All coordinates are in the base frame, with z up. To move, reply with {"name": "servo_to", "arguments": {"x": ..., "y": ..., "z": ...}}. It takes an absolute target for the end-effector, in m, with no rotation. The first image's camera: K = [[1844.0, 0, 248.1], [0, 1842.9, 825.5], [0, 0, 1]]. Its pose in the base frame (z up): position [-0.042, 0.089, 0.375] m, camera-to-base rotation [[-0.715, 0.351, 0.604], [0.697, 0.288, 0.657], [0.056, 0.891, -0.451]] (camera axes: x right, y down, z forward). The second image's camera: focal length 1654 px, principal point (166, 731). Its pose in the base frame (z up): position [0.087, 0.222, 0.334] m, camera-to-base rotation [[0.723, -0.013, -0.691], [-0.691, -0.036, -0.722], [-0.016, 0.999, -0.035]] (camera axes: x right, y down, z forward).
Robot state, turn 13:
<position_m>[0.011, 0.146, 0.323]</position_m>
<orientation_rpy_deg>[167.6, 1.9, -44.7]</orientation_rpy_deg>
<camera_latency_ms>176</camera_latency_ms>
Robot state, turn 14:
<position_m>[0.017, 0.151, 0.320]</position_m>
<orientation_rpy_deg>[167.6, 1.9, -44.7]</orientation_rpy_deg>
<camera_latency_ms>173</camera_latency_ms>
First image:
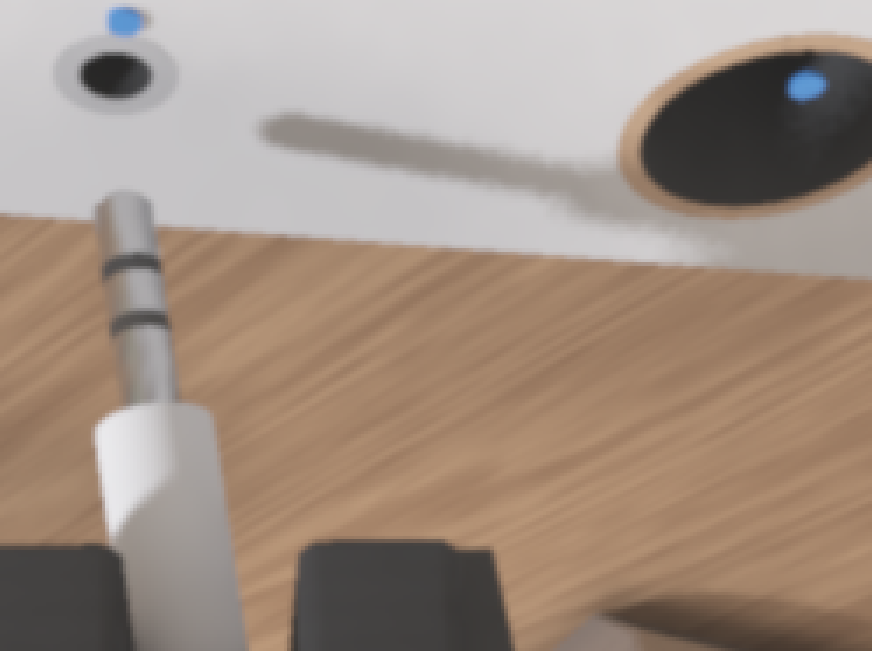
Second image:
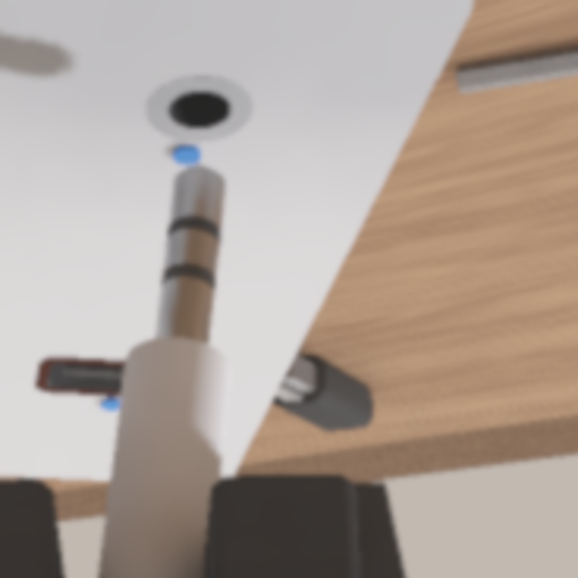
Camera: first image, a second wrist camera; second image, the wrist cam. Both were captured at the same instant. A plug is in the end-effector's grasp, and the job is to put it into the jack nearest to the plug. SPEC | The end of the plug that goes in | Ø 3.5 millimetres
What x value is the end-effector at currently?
0.017
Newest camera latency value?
173 ms
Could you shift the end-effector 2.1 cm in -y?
{"name": "servo_to", "arguments": {"x": 0.017, "y": 0.130, "z": 0.320}}
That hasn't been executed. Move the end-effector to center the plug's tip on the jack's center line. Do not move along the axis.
{"name": "servo_to", "arguments": {"x": 0.016, "y": 0.149, "z": 0.320}}
